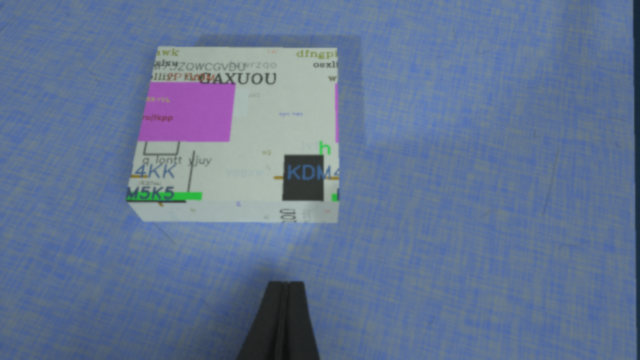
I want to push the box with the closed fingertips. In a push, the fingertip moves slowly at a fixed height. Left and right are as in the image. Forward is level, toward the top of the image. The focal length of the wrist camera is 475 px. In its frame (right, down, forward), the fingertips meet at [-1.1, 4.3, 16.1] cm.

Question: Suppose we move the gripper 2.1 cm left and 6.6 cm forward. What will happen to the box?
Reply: It slides along with almost no turn.
